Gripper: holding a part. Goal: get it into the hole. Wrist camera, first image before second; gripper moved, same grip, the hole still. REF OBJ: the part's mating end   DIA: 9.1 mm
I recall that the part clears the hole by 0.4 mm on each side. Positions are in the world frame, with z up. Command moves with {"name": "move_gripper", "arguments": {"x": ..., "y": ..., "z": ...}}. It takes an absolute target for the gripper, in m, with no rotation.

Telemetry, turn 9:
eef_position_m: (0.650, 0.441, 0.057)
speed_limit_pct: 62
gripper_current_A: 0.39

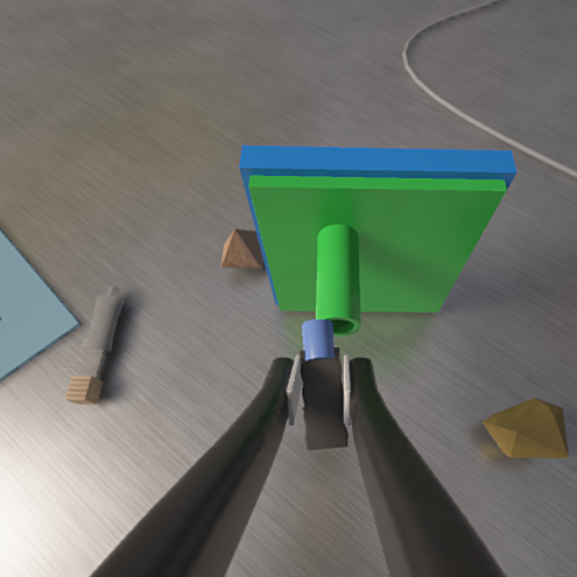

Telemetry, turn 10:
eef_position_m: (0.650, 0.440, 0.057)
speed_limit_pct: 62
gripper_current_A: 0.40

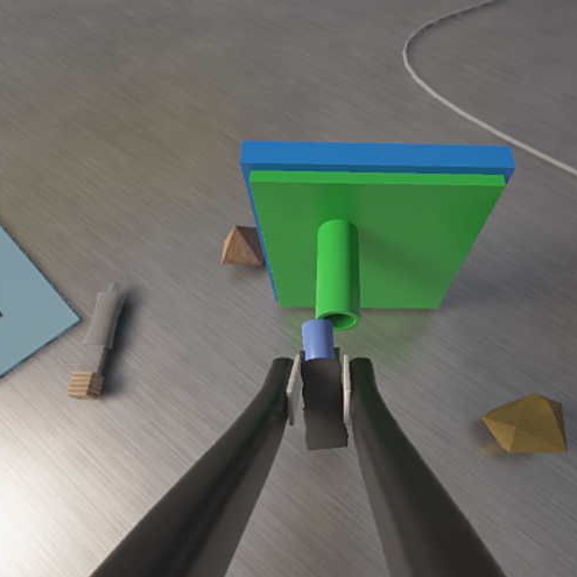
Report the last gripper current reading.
0.40 A
